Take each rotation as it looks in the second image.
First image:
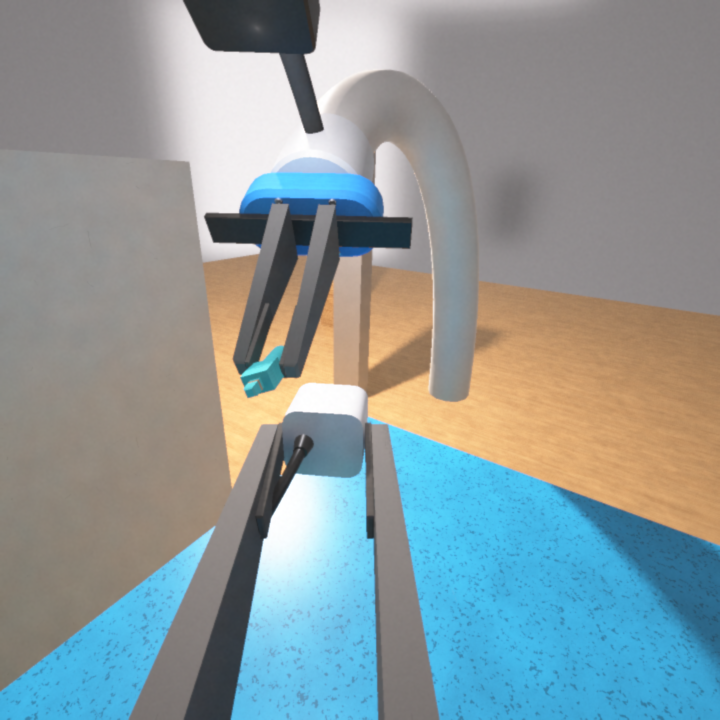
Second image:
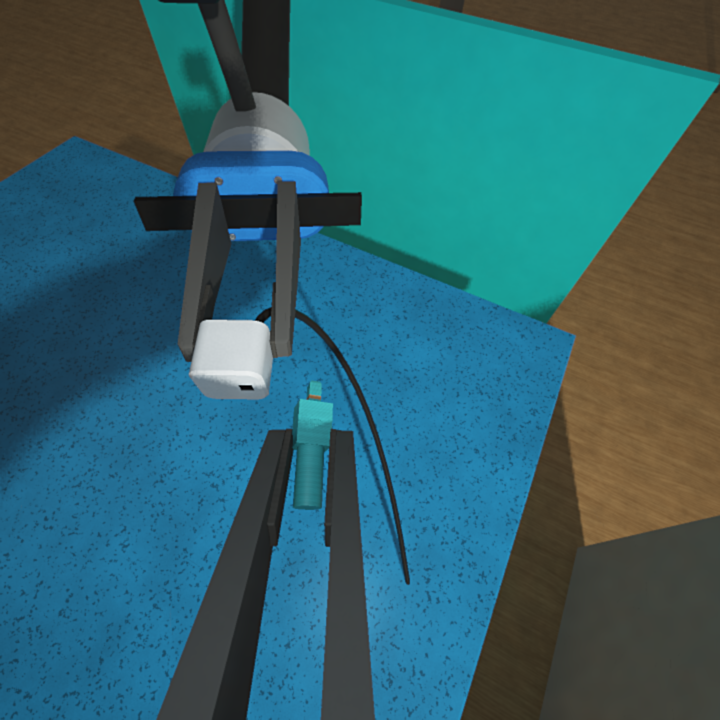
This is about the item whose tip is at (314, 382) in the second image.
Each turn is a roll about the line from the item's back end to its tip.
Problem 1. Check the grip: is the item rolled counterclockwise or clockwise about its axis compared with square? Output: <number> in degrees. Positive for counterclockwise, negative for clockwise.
-19
